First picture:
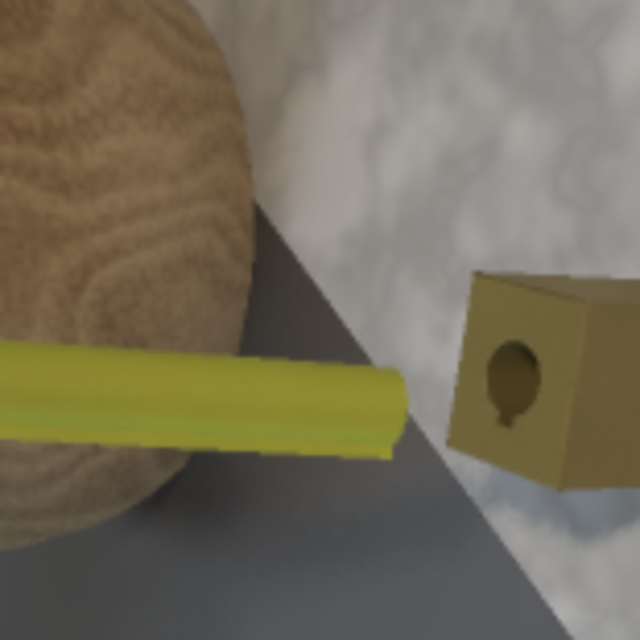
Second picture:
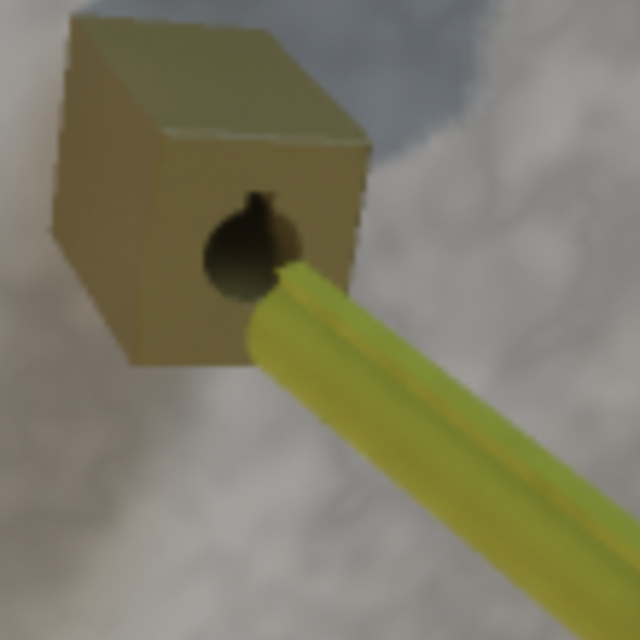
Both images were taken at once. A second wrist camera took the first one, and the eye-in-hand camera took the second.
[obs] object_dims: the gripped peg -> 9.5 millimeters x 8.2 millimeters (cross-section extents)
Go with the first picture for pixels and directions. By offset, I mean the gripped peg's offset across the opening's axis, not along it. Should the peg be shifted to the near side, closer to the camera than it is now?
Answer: No

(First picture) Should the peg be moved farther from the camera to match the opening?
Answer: Yes

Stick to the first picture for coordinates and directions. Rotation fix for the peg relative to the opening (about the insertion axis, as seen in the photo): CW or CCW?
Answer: CW

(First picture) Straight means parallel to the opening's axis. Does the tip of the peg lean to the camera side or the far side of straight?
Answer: It leans to the camera side, by 12.4°.

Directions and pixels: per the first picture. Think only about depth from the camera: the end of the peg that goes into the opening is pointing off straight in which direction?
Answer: Toward the camera

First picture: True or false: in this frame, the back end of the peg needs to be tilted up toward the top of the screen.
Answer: False

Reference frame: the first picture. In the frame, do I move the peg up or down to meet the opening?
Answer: up

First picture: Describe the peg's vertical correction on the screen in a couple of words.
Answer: Move it up

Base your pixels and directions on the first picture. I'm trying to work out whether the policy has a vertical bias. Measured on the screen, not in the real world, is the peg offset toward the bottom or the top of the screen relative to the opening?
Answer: Bottom
